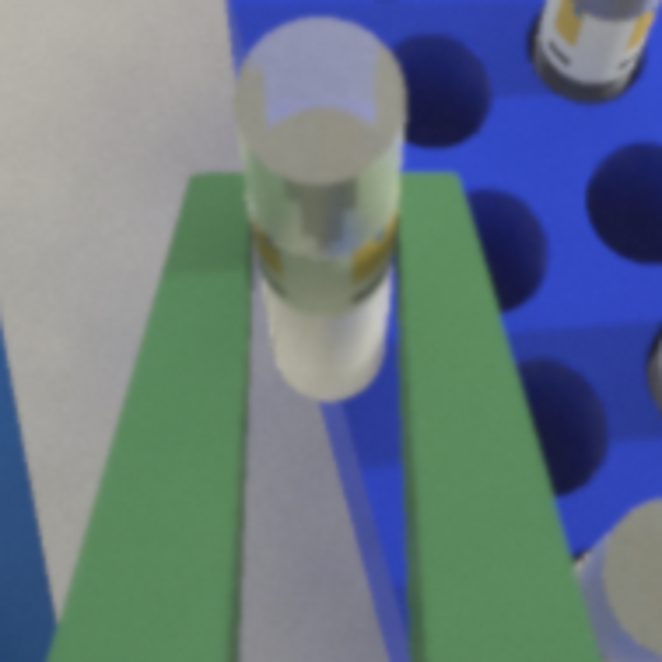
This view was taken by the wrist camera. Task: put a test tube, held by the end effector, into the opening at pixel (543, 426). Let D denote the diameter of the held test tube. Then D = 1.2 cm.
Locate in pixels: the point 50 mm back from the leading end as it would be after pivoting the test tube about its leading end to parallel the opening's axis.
[329, 210]
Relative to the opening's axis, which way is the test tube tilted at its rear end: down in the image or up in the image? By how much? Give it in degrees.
0°
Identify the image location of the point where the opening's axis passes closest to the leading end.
[553, 409]
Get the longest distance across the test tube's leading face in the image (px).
106 px
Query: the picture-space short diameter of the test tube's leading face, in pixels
101 px
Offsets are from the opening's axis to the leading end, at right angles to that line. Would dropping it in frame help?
Yes
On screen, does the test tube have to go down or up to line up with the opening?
Down
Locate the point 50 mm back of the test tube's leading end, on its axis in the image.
[323, 211]
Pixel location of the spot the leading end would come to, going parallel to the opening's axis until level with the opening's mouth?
[329, 362]
